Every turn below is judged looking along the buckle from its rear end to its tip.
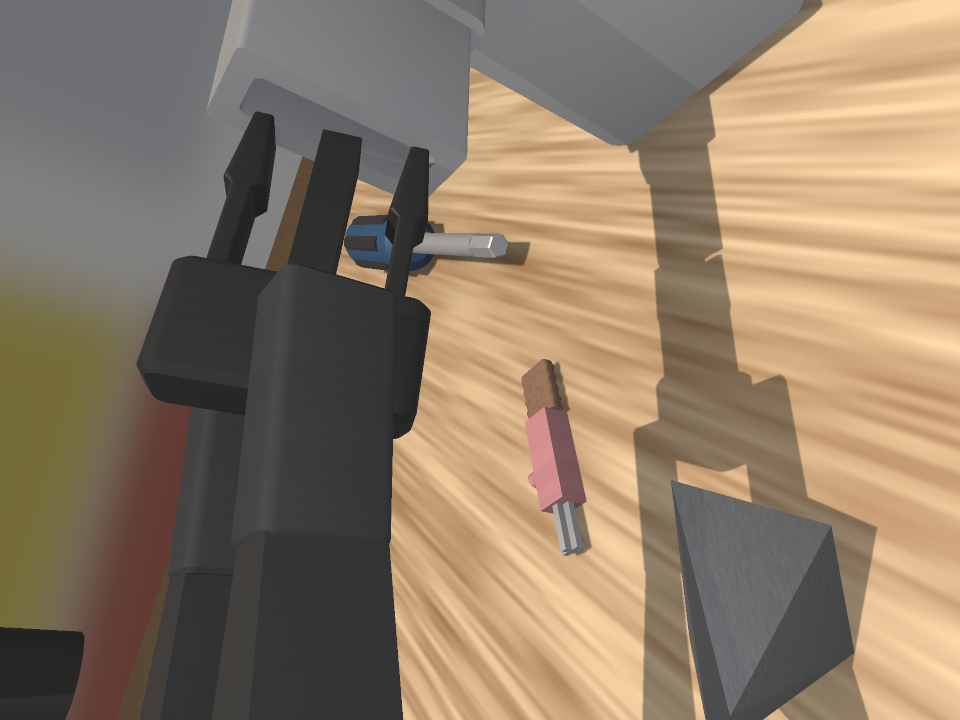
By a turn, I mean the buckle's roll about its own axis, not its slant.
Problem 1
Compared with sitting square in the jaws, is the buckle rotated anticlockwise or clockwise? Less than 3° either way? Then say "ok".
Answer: Anticlockwise
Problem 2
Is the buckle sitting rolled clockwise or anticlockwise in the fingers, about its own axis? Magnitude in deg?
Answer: 23° anticlockwise
